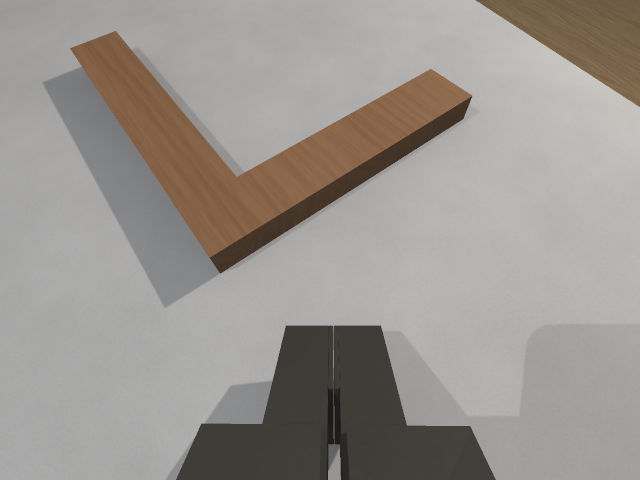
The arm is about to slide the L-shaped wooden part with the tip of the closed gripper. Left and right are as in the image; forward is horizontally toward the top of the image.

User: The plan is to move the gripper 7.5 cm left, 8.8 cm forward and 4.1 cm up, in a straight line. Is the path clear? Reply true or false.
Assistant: true
